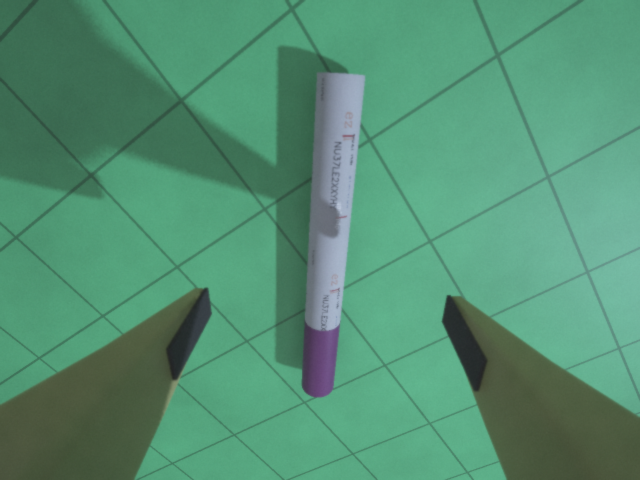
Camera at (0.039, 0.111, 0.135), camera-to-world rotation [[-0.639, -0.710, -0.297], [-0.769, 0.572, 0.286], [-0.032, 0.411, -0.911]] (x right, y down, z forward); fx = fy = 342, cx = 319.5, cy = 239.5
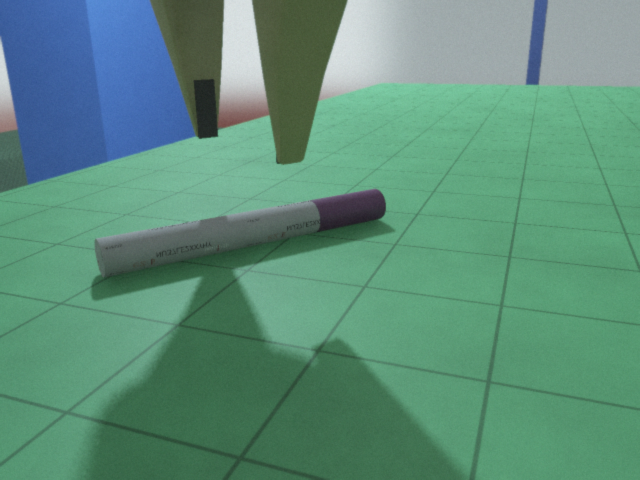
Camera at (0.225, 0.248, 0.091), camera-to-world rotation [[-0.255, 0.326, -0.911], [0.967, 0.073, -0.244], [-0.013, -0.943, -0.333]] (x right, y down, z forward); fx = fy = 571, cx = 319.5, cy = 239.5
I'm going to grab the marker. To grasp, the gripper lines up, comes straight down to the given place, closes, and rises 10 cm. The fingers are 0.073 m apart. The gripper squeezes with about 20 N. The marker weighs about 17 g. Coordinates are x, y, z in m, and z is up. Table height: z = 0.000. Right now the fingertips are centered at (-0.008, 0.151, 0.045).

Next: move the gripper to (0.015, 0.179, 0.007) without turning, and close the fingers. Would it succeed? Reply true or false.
false

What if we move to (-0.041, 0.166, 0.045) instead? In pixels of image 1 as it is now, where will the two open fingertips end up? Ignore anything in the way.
(249, 383) and (456, 391)

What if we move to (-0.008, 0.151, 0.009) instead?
(238, 250) and (417, 255)

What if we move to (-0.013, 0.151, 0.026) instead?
(238, 280) and (435, 286)

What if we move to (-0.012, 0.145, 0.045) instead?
(232, 298) and (467, 305)

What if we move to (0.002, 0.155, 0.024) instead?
(202, 255) and (402, 260)

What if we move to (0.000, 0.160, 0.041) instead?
(179, 292) and (404, 299)
